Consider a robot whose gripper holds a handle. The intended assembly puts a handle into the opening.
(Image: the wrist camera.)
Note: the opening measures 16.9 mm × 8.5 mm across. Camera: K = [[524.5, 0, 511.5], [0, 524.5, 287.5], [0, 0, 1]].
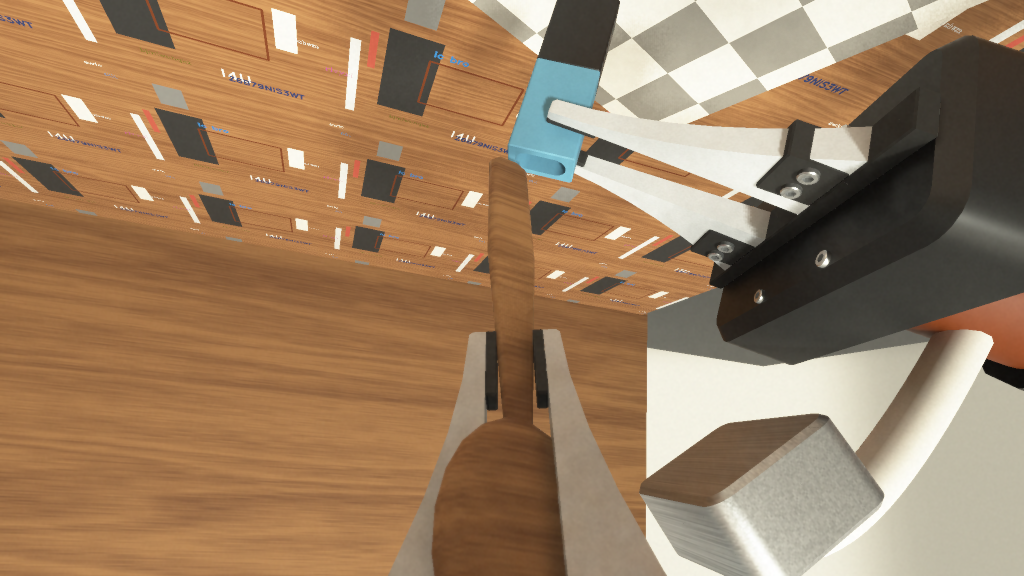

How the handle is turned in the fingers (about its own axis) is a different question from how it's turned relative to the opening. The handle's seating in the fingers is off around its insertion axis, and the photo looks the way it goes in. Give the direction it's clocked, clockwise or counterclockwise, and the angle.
clockwise, 26°

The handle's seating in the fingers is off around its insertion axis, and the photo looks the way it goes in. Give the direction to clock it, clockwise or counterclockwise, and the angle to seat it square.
counterclockwise, 26°

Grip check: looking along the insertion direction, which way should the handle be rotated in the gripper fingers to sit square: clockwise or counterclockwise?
Counterclockwise

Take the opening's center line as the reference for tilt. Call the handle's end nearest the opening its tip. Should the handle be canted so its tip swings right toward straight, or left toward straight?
Right

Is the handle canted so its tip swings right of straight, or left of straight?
Left

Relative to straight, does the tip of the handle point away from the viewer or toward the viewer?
away

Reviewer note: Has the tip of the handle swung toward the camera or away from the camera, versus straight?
The tip has swung 31° away from the camera.

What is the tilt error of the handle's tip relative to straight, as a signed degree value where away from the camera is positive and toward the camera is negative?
+31°

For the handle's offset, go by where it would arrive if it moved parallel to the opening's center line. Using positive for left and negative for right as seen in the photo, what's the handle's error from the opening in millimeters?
+10.1 mm

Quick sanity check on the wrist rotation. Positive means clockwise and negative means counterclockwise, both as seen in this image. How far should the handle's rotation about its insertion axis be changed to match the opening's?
-21°

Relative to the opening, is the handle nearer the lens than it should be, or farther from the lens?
Nearer

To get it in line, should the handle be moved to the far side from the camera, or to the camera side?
To the far side from the camera, 1.7 mm.
